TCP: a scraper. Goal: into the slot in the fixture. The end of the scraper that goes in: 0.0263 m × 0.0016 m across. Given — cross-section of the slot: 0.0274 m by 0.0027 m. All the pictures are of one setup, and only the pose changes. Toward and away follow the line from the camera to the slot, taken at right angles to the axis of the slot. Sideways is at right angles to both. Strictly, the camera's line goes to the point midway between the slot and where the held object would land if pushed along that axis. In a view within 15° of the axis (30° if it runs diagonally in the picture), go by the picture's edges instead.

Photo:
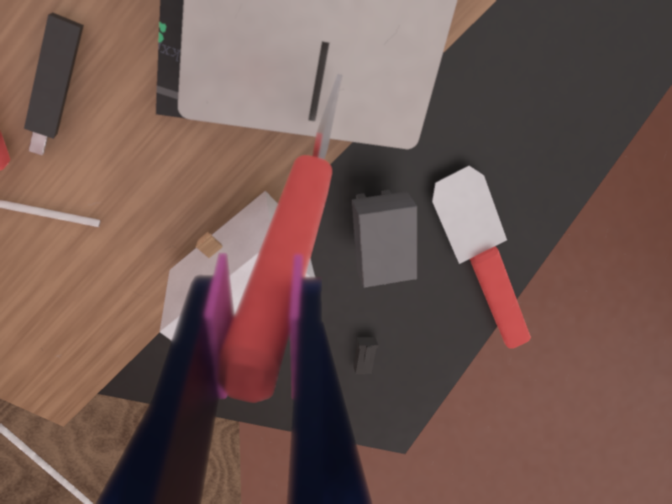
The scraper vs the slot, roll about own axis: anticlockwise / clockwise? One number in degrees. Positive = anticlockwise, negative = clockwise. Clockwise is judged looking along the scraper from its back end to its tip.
0.8

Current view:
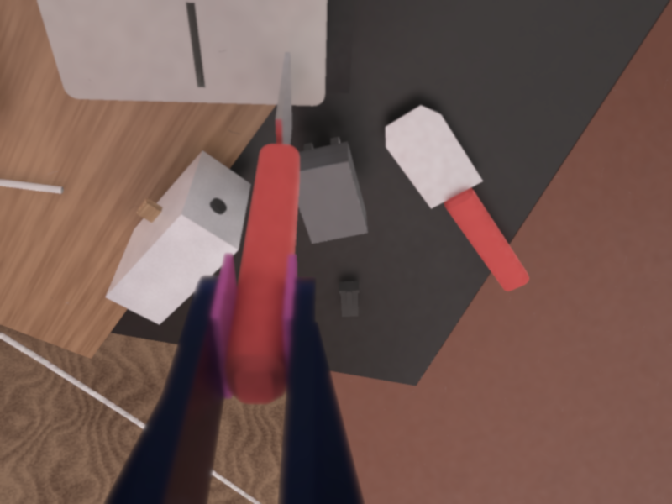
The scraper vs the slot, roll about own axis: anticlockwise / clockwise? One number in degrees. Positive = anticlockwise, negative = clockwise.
0.0
